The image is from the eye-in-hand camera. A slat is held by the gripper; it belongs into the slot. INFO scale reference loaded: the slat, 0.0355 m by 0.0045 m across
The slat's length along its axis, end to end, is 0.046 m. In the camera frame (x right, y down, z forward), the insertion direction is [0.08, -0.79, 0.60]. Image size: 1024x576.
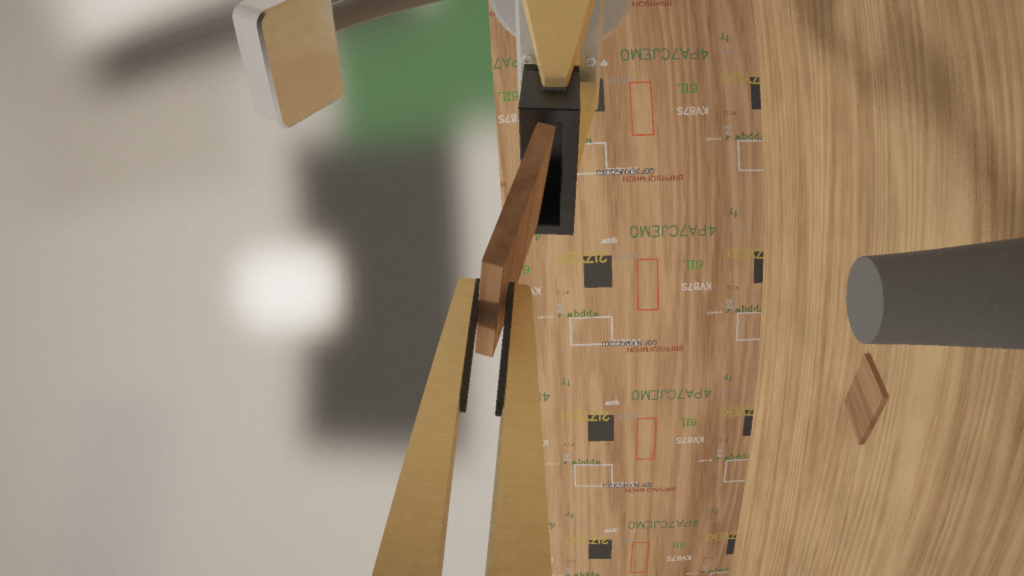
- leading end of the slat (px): [537, 176]
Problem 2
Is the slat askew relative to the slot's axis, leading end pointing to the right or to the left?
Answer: right
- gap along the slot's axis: 6 mm
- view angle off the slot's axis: 41 degrees
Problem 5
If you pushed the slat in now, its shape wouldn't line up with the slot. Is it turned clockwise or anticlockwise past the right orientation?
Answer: It's turned clockwise past it.
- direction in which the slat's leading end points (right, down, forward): [0.26, -0.78, 0.58]
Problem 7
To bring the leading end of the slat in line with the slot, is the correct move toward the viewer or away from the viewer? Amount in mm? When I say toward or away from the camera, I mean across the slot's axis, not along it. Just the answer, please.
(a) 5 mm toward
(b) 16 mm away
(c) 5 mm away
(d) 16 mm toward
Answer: c
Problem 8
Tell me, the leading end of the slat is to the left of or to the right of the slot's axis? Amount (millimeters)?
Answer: left, 3 mm
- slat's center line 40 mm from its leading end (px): [495, 294]
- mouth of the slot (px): [548, 178]
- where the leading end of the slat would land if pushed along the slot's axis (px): [538, 162]
